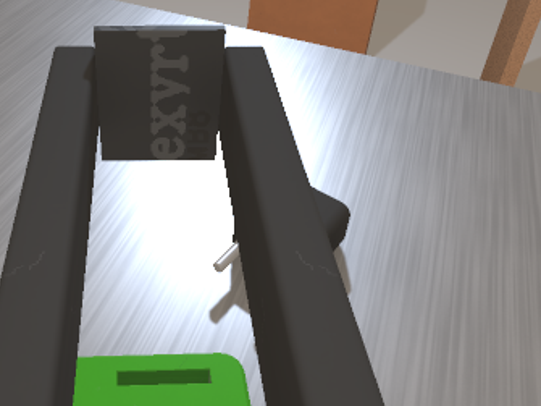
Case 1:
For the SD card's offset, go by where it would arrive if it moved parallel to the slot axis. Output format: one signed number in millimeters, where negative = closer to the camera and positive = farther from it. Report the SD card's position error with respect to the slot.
2.5
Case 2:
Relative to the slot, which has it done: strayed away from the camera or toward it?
away
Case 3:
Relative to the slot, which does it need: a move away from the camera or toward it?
toward
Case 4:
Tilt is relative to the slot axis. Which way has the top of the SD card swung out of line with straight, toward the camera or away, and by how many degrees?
Toward the camera, 3°
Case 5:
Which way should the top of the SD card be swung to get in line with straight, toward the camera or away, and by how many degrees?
Away from the camera, 3°
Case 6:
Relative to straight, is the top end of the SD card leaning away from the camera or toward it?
It leans 3 degrees toward the camera.
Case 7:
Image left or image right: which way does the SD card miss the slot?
Image left
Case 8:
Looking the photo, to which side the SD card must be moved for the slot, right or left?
Right
